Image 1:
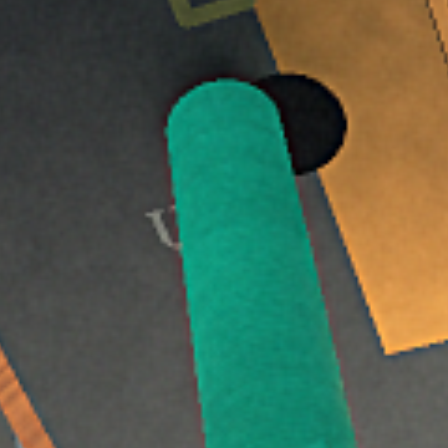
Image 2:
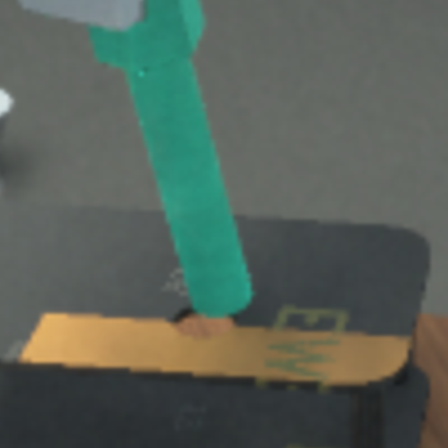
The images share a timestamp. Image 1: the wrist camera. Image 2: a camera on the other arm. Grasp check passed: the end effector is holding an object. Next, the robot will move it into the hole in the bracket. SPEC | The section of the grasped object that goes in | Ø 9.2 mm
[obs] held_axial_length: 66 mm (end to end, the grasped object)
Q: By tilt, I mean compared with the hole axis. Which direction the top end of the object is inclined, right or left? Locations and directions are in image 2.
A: It is inclined to the left.
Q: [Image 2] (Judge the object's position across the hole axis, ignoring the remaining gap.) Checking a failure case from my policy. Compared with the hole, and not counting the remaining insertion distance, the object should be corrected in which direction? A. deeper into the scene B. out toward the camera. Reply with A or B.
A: B
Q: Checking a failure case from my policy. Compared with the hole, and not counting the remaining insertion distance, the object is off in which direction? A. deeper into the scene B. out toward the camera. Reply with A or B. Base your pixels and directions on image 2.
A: A
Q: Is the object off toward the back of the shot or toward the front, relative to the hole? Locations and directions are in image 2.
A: Toward the back
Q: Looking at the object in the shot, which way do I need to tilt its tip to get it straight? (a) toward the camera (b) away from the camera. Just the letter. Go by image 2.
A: a
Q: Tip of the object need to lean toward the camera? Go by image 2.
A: Yes
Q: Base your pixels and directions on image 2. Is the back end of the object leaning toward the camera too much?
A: Yes
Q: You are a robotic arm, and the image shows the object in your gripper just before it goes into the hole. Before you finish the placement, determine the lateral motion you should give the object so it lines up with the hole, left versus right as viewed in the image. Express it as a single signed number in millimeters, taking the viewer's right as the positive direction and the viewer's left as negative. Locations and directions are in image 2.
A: -2.9 mm
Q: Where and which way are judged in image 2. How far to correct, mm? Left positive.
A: 2.9 mm
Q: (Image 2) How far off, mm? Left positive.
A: -2.9 mm
